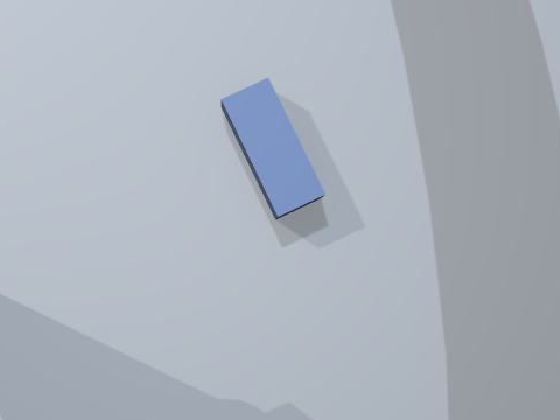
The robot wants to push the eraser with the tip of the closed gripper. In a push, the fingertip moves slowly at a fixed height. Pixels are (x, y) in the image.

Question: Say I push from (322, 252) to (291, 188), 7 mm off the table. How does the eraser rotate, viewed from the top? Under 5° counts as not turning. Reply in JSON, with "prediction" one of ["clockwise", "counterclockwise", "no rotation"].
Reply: {"prediction": "no rotation"}

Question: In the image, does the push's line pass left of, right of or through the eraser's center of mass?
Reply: Through it

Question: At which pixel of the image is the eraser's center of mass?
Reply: (272, 149)

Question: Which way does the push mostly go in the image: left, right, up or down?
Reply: up
